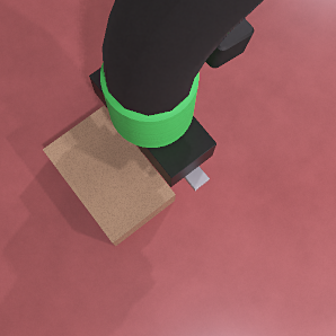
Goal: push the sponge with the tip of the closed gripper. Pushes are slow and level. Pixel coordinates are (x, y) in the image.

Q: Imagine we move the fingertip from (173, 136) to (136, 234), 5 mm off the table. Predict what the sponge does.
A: It slides, and turns clockwise by about 40° (seen from above).
